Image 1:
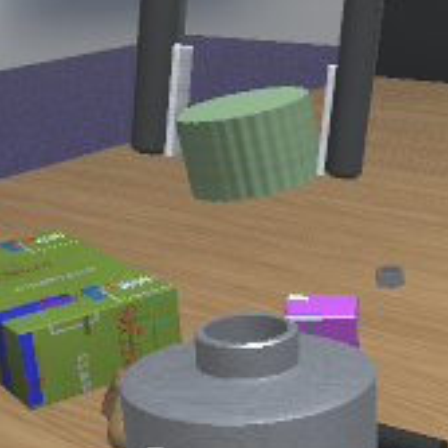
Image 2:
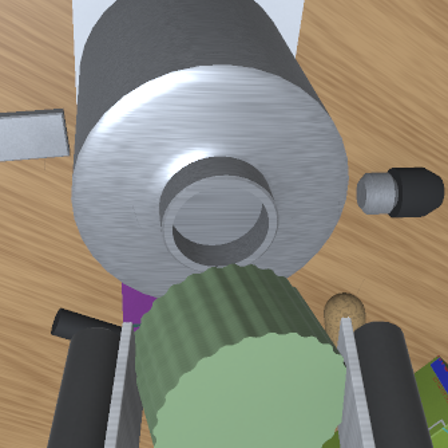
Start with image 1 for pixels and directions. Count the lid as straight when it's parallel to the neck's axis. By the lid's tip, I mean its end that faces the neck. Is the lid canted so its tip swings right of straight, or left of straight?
Right
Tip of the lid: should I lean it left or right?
Left.
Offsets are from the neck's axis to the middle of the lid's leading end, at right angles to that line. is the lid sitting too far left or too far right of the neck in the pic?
too far right
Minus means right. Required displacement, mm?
5.3 mm
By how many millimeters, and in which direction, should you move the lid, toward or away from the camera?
4.2 mm away from the camera
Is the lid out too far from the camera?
No
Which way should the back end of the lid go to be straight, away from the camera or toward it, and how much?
Away from the camera, 3.6 degrees.
